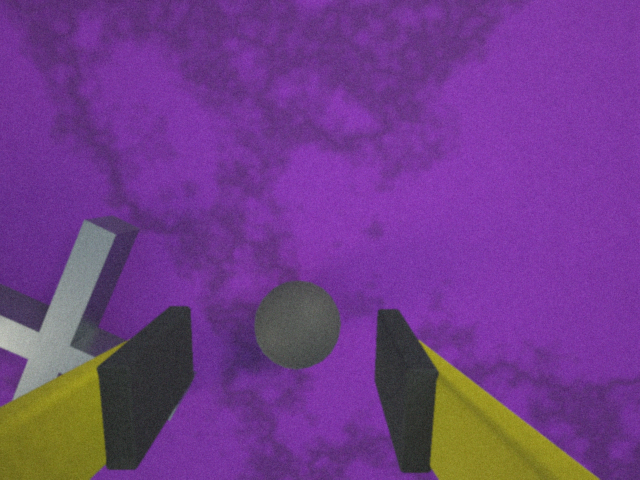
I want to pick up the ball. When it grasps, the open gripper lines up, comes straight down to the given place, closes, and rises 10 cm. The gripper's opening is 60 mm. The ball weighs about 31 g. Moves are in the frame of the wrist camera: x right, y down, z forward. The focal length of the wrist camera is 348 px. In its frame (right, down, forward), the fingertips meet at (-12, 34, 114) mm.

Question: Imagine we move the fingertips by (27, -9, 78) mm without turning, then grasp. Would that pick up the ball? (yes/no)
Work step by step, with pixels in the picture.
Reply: Open fingertips: (292, 284) and (401, 286)
Their height above the table: 17 mm
Way in: a finger hits the ball at (287, 325).
Answer: no

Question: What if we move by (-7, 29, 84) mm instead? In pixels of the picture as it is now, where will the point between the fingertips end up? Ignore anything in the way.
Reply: (286, 351)

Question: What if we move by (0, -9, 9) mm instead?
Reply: (287, 311)
